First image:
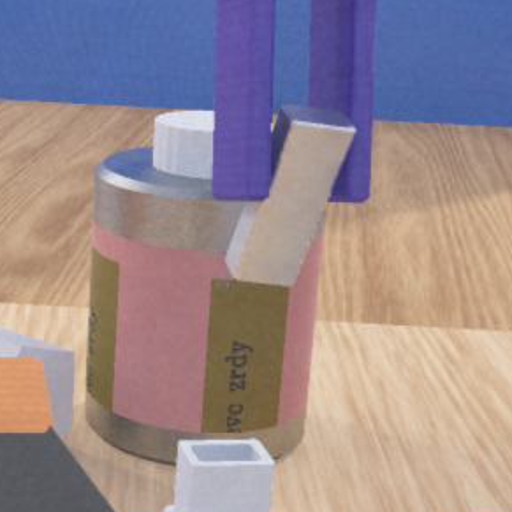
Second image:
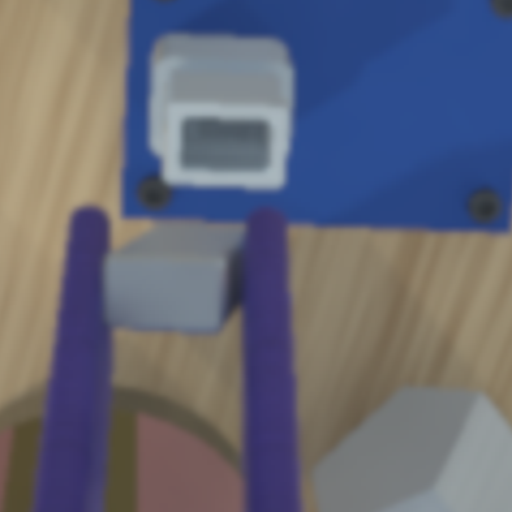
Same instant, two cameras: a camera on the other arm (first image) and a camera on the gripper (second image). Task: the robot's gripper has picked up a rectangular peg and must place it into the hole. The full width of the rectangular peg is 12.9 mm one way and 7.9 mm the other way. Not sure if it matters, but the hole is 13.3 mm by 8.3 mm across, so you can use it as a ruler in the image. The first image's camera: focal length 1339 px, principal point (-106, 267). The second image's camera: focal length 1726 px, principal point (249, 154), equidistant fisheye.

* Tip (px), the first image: (258, 273)
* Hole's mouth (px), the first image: (225, 452)
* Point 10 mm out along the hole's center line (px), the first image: (229, 407)
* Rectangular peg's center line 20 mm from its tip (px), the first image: (291, 188)
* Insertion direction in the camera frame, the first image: [0.00, 0.96, 0.29]
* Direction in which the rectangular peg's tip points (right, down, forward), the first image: [-0.17, 0.83, 0.53]
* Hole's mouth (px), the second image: (226, 145)
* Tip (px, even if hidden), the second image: (204, 256)
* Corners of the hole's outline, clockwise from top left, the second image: (181, 116), (273, 120), (269, 174), (178, 170)
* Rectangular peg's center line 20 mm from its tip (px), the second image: (182, 275)
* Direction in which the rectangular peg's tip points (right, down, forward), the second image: [0.09, -0.05, 0.99]
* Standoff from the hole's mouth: 39 mm
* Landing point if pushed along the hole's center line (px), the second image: (196, 151)
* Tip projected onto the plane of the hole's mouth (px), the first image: (243, 449)
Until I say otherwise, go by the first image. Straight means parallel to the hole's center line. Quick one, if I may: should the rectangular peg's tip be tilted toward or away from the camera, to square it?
Toward
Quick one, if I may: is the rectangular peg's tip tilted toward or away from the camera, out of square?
Away
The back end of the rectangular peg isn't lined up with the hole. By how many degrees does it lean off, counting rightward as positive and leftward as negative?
+14°
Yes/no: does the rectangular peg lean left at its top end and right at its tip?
no
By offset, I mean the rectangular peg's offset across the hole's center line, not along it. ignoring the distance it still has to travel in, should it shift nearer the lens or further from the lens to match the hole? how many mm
nearer the lens, 2 mm
